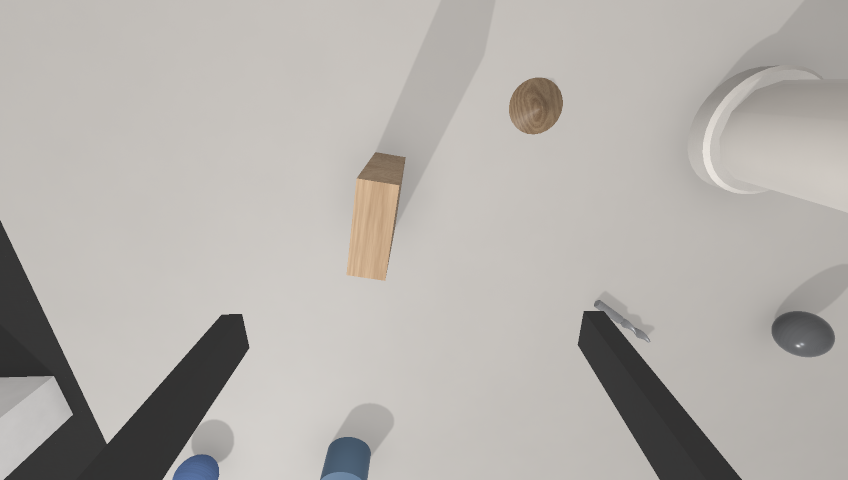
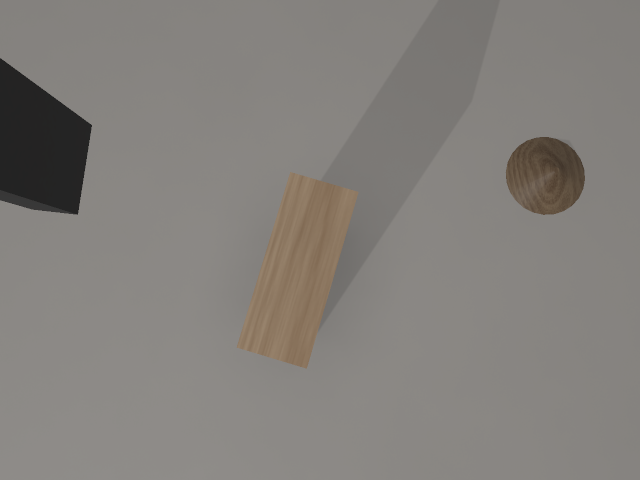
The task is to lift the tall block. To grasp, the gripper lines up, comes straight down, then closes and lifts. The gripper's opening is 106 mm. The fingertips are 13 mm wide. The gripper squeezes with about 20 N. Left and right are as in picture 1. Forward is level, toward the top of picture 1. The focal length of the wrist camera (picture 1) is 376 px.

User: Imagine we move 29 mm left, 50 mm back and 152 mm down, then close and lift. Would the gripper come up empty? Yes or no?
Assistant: Yes

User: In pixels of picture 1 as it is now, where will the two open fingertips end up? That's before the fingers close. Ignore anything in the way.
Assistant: [307, 264] and [450, 263]

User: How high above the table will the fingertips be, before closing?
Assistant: 44 mm

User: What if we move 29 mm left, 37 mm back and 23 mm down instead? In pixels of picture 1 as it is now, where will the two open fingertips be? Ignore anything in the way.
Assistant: [215, 373] and [473, 370]

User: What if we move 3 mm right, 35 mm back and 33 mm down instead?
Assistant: [300, 352] and [545, 350]

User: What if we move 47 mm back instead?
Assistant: [269, 439] and [560, 436]

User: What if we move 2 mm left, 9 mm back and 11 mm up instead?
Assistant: [228, 378] and [581, 375]

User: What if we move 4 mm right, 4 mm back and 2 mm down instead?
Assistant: [263, 335] and [587, 332]

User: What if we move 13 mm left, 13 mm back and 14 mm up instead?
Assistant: [189, 396] and [547, 392]

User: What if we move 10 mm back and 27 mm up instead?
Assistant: [207, 425] and [615, 421]

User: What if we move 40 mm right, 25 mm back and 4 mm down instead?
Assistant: [376, 384] and [676, 381]
